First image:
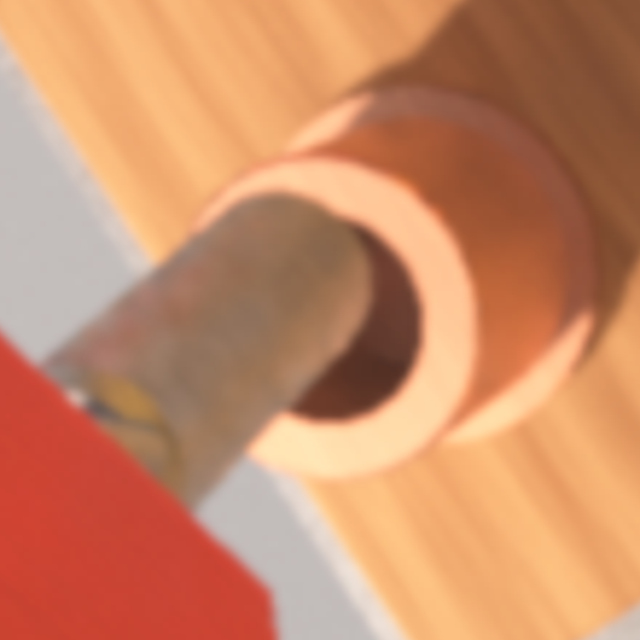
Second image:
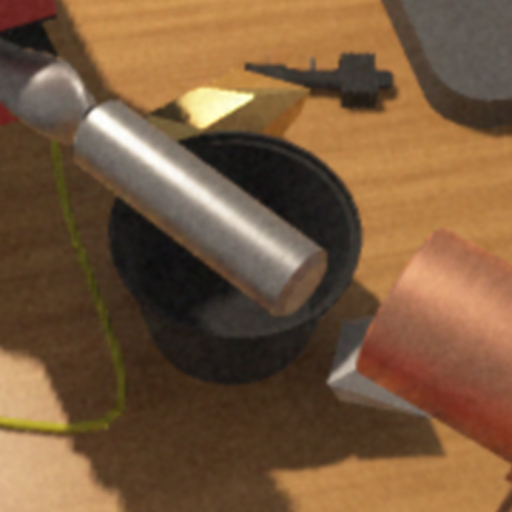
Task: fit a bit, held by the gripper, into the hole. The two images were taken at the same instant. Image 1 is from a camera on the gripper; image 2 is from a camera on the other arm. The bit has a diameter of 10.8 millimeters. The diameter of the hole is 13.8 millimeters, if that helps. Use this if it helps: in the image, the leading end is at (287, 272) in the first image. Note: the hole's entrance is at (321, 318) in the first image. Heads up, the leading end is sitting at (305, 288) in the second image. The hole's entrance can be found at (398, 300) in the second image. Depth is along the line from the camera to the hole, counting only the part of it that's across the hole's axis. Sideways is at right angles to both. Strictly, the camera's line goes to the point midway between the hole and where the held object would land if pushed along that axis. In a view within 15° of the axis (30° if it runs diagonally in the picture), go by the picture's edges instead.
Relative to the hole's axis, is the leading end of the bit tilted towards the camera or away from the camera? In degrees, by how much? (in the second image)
towards, 2°
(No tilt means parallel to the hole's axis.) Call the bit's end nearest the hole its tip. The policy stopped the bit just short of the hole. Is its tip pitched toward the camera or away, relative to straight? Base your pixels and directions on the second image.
Its tip is pitched toward the camera.
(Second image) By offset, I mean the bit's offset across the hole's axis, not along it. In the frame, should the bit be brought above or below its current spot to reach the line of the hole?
Above
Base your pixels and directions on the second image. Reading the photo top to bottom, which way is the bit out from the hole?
Toward the bottom
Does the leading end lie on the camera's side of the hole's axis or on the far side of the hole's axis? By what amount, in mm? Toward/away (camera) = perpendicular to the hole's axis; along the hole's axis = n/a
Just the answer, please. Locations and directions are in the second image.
far side, 2 mm
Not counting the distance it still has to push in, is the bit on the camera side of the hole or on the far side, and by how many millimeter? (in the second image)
On the far side, 2 mm.
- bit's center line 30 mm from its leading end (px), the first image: (132, 422)
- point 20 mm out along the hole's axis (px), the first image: (216, 374)
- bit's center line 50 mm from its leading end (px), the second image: (42, 90)
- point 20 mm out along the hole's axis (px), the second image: (267, 225)
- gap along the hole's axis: 12 mm
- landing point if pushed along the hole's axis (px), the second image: (381, 332)
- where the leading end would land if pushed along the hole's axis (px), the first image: (345, 245)
